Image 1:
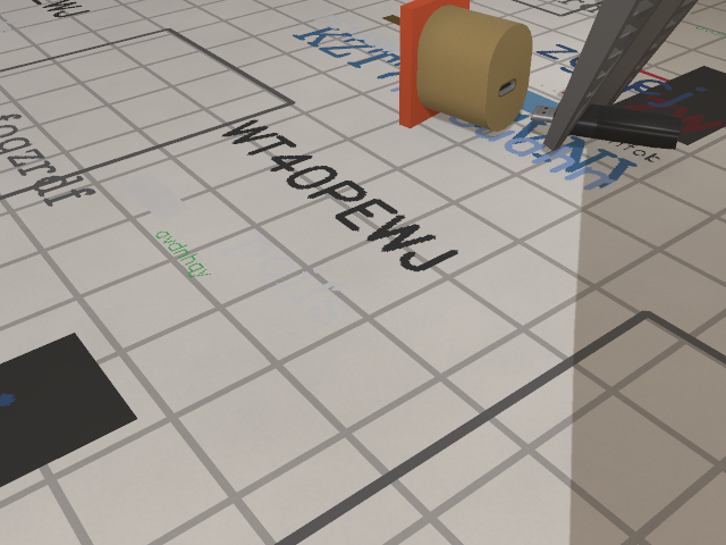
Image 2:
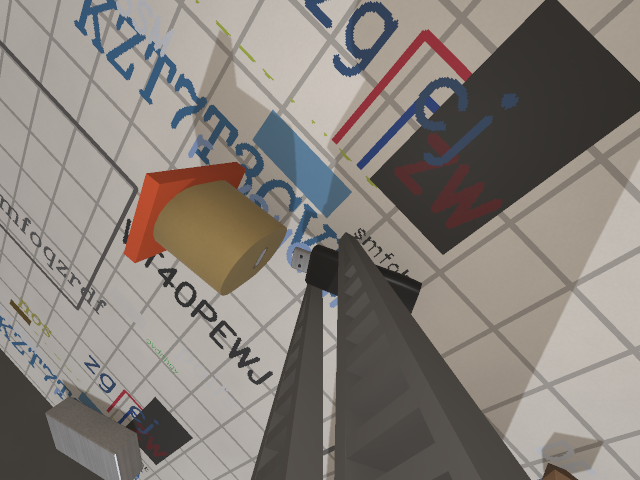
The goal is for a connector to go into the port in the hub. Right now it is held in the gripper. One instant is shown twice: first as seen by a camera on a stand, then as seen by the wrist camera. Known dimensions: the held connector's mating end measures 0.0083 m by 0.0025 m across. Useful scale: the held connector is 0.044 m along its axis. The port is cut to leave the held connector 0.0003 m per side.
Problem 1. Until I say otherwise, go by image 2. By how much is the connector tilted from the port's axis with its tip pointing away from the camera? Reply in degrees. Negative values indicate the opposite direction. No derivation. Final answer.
12
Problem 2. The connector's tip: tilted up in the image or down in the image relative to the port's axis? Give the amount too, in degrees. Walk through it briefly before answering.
Tip at (293, 256)
30 mm back along its center line: (373, 287)
If it were straight, that would be at (361, 309)
The difference has a component of 24.1 px up in the image
At about 2.95 px/mm, that's 24.1 / 2.95 = 8.2 mm
Its rear end leans asin(8.2 / 30) = 16° that way, so its tip points down in the image
Final answer: Down, 16 deg
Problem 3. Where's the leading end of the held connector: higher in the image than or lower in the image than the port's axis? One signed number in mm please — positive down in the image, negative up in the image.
-7.6
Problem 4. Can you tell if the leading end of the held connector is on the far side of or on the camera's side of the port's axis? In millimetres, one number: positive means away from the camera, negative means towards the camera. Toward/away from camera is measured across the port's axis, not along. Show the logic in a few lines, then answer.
Image 2: tip at (293, 256), port at (260, 258)
Image 1: tip at (534, 112), port at (507, 87)
Let g be the gap along the axis, d the offset away from image 2's camera, and s the offset downward in image 2
s ≈ -7.6 mm
In image 2 it looks 8.8 mm out along the axis: 0.97 g + 0.23 d + 0.01 s = 8.8
In image 1 it looks 4.8 mm across the axis (down is positive): 0.99 d - 0.14 s = 4.8
Solving: g = 8.3 mm, d = 3.8 mm
Final answer: 3.8
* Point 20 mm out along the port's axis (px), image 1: (563, 105)
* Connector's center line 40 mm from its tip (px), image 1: (665, 131)
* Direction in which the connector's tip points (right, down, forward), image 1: [-0.92, -0.21, 0.32]
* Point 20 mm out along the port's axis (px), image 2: (305, 294)
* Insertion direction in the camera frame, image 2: [-0.79, -0.60, 0.11]
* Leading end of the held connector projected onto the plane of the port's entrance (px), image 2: (275, 242)
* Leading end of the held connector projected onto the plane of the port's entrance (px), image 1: (512, 105)
